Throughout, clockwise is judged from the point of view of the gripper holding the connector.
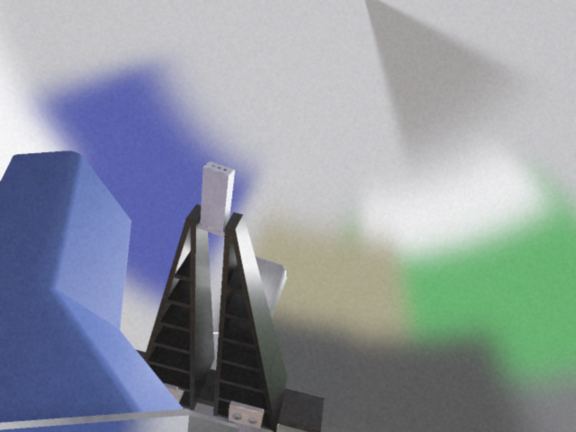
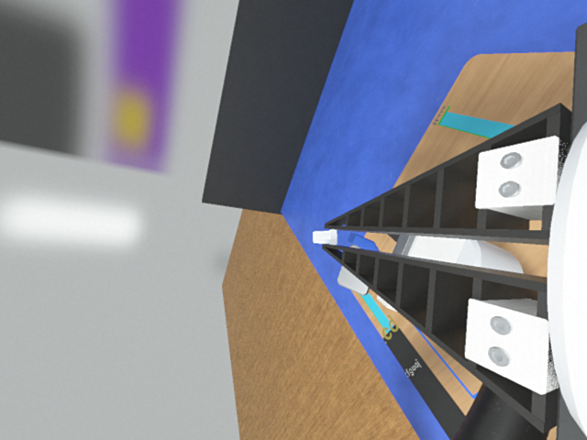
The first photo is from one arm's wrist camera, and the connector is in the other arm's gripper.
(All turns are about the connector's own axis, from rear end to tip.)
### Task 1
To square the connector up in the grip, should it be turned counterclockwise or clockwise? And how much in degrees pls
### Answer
Clockwise, 7°
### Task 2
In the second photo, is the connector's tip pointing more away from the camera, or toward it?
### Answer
Away
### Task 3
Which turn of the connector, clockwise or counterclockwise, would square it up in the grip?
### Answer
Clockwise
